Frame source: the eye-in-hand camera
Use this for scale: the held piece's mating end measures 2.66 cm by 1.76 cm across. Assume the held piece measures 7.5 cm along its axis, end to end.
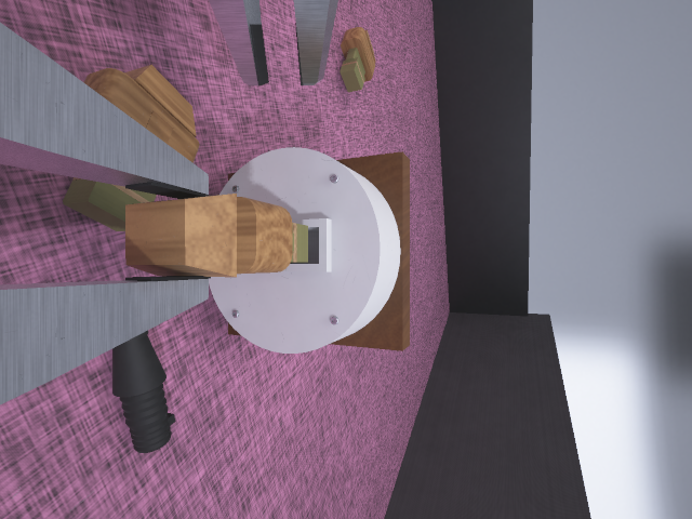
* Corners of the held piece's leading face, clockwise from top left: (265, 228), (308, 226), (308, 261), (265, 261)

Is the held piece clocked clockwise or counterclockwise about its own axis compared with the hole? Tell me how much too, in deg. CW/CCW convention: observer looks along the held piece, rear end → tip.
0°
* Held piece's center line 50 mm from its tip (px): (211, 238)
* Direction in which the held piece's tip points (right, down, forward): [0.41, 0.00, 0.91]

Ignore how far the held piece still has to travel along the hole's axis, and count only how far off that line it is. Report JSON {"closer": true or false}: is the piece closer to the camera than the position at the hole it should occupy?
{"closer": false}

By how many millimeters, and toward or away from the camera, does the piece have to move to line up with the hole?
2.3 mm toward the camera.

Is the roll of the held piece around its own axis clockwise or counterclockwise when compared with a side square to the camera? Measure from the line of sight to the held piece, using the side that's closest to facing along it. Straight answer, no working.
Counterclockwise
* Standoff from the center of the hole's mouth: 5.3 mm
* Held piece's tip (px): (285, 244)
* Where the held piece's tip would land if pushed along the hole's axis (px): (291, 245)
